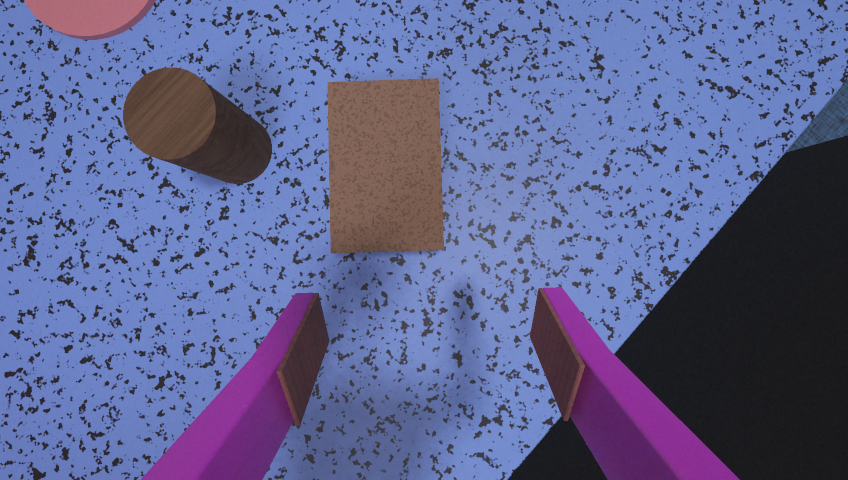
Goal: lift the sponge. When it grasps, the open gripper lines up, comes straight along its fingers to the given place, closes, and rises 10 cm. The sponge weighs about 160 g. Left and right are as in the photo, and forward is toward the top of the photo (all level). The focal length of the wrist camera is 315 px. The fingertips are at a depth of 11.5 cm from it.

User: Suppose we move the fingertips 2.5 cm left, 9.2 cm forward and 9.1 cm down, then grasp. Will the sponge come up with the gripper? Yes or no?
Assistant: Yes

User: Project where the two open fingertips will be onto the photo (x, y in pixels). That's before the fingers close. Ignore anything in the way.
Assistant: (333, 149) and (448, 146)
